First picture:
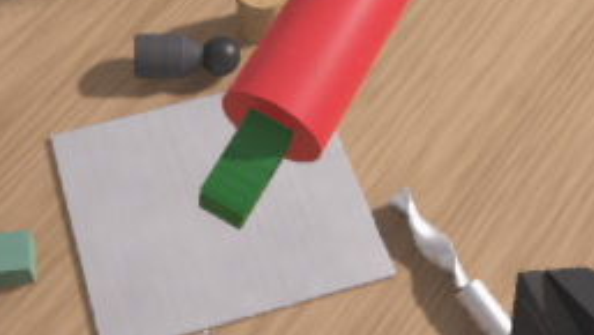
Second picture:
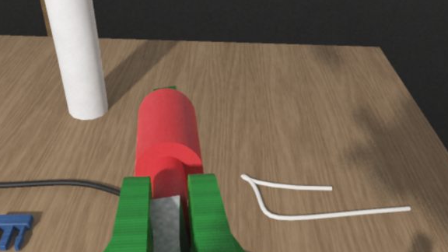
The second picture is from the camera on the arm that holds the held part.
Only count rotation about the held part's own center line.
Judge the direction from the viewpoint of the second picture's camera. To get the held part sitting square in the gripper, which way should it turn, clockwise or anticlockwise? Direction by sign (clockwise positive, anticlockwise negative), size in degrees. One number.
8

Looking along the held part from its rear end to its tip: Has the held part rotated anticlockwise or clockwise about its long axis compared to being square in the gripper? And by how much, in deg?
8° anticlockwise

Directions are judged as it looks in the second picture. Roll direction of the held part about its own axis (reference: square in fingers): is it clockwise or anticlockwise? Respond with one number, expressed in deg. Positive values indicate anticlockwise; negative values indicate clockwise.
8
